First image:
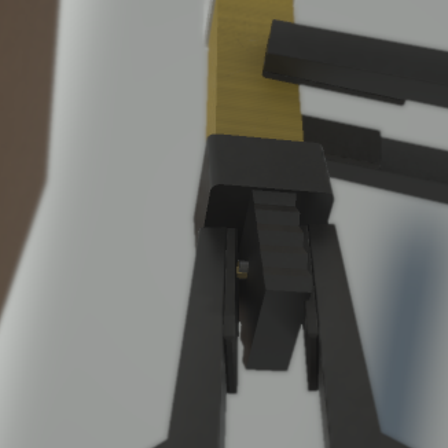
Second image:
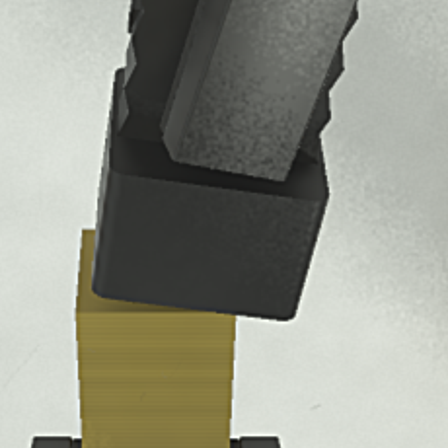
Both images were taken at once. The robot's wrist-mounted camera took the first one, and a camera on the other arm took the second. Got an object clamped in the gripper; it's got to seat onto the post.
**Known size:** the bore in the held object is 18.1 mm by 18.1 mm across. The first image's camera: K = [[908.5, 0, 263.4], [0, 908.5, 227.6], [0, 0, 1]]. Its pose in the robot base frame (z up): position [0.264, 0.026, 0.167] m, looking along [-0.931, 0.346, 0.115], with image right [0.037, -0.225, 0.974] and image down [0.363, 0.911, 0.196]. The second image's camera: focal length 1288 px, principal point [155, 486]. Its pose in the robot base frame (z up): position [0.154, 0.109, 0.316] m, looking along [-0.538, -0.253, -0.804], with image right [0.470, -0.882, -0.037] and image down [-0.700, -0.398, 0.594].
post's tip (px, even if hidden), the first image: [252, 189]
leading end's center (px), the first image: [256, 183]
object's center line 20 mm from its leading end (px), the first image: [266, 254]
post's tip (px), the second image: [155, 269]
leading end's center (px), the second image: [192, 252]
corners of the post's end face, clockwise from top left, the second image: [81, 229], [229, 229], [236, 313], [75, 313]
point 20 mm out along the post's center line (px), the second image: [155, 103]
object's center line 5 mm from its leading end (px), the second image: [200, 214]
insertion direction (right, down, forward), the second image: [0.00, 0.74, 0.67]
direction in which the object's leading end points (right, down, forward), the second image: [-0.15, 0.70, 0.69]
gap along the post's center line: 0.0022 m
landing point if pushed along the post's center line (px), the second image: [192, 268]
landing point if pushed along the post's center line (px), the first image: [256, 175]
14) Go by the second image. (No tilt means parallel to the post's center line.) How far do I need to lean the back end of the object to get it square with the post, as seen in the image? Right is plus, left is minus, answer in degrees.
-8.7°
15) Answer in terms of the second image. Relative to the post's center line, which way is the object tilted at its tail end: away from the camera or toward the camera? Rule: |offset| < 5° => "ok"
ok
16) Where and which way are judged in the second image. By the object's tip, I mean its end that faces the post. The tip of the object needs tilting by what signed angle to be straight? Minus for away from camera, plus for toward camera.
+2.5°
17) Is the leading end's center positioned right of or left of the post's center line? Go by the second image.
right
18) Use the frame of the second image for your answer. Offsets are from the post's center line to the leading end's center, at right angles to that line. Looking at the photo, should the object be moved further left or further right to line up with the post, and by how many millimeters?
Further left, 4.2 mm
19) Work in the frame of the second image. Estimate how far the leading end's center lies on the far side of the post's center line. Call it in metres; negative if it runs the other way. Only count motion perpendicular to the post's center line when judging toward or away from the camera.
0.0001
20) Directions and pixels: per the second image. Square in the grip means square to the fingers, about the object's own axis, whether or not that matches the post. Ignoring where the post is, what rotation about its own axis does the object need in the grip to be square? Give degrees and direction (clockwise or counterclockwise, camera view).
11.8° counterclockwise
